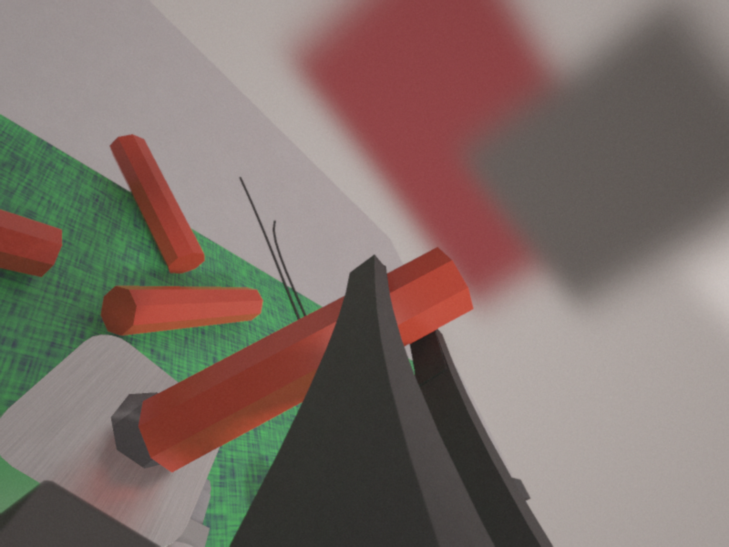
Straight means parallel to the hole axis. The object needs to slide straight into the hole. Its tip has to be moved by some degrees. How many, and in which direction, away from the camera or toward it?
19.5 degrees, away from the camera.
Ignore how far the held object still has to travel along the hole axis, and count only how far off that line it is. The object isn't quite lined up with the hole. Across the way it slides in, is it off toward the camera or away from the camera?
toward
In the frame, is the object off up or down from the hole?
down
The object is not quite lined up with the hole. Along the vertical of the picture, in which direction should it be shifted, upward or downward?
Upward
